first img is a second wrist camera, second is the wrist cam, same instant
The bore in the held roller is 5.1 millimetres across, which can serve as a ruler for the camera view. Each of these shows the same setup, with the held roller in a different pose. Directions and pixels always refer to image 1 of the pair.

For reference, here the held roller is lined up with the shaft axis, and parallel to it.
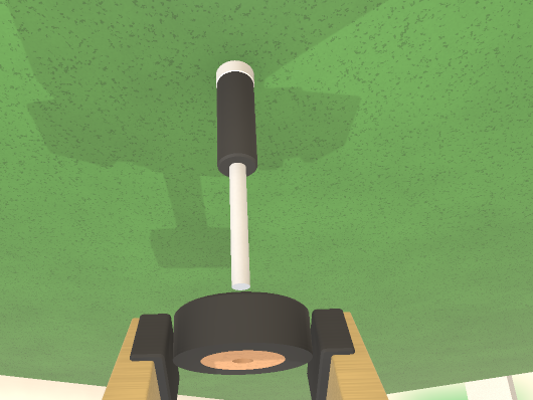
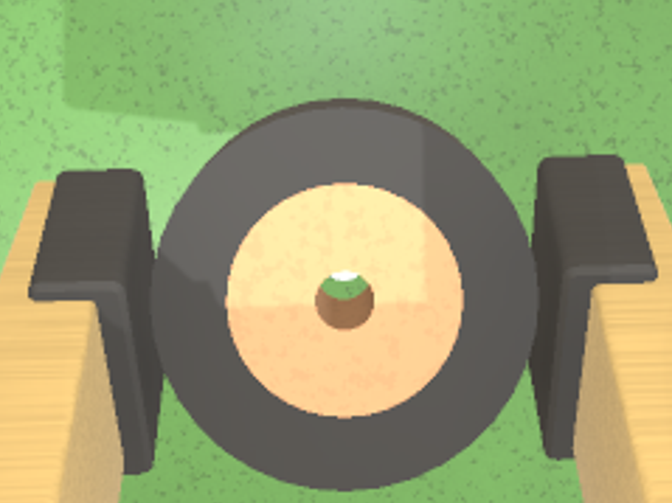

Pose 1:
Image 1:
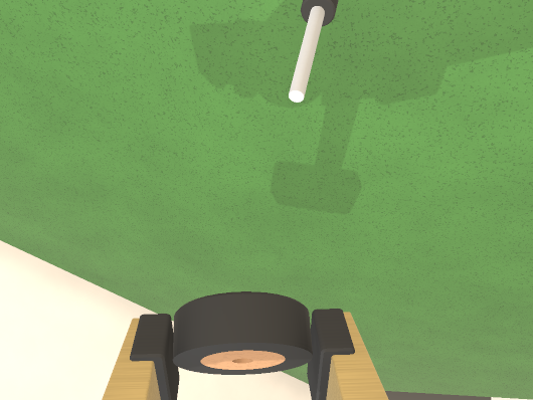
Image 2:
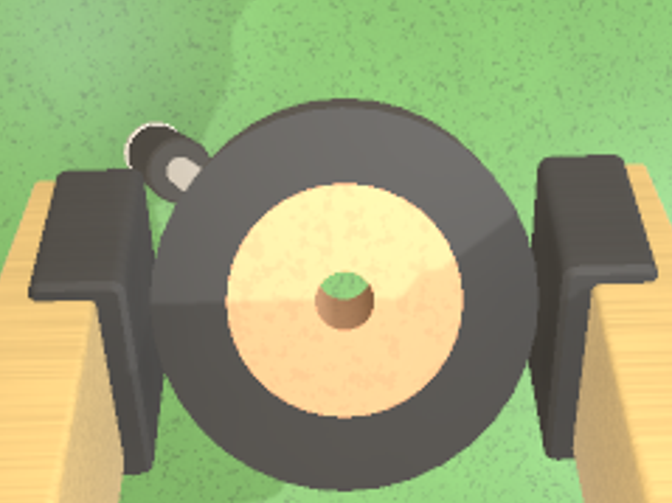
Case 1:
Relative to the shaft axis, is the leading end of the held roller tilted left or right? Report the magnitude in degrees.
15.1° left
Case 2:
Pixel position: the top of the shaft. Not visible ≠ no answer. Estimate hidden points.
[296, 96]
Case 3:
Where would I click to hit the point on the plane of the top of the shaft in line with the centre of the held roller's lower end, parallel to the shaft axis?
[296, 101]

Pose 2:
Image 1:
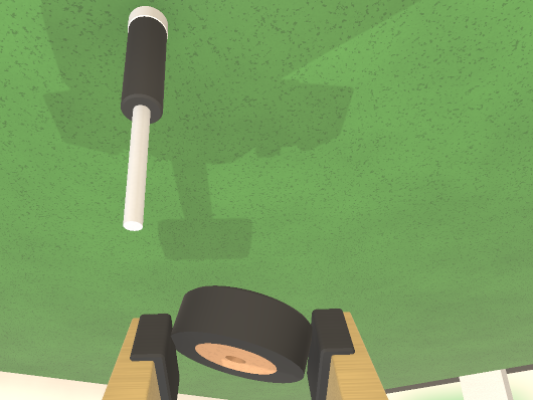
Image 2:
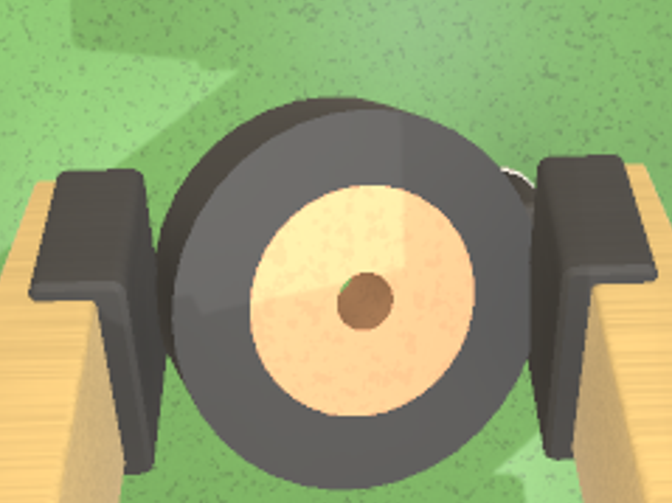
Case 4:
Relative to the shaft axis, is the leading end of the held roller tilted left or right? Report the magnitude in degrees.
16.6° right
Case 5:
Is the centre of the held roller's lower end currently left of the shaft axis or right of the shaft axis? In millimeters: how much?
29.0 mm right
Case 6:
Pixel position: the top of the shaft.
[132, 226]
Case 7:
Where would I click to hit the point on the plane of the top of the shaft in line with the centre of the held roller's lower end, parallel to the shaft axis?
[245, 242]
